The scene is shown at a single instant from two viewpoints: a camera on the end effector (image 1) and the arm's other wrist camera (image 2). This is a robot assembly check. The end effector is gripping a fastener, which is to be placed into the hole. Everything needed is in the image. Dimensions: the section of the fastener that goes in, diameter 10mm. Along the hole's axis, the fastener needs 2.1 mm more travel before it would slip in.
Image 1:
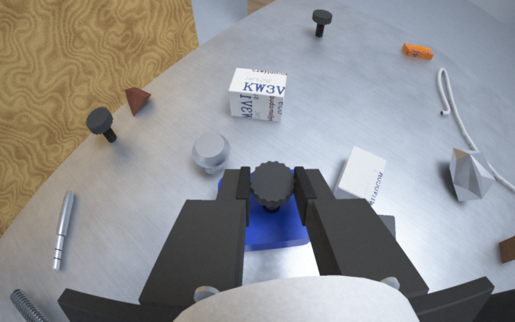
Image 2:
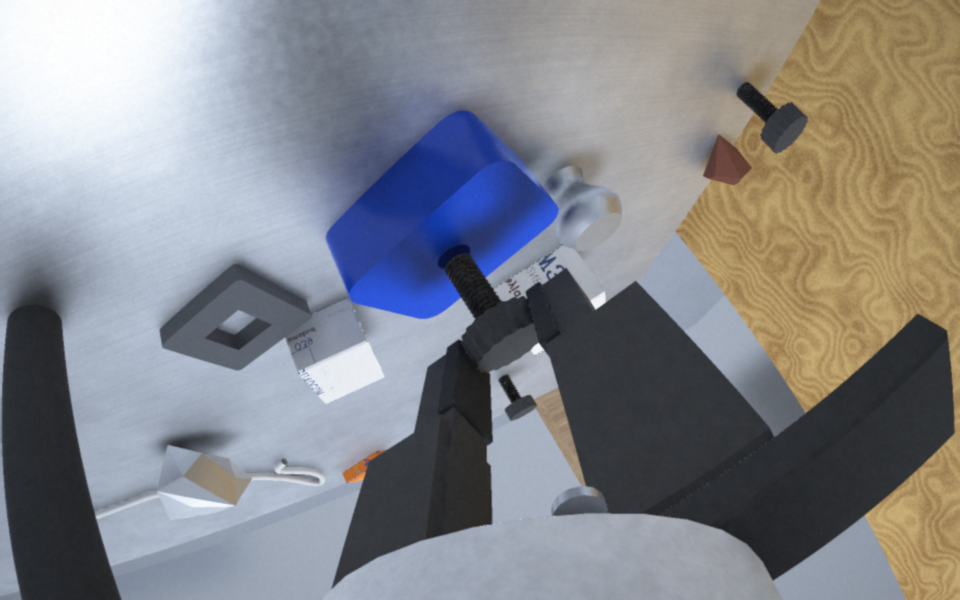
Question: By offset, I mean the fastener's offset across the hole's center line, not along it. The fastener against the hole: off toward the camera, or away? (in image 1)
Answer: away
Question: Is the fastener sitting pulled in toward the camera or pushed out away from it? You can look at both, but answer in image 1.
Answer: Pushed out away from the camera, 1 mm.
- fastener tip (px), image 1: (271, 202)
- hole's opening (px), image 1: (271, 205)
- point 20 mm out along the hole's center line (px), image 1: (272, 193)
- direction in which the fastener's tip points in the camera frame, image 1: [0.04, 0.50, 0.87]
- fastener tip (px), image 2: (457, 263)
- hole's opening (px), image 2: (454, 256)
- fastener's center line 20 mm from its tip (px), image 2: (490, 312)
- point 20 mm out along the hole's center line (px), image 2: (484, 307)
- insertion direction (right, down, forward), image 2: [-0.47, -0.78, 0.41]
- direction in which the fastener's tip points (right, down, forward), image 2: [-0.50, -0.76, 0.42]
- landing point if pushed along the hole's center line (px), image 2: (454, 258)
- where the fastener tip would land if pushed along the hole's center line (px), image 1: (271, 203)
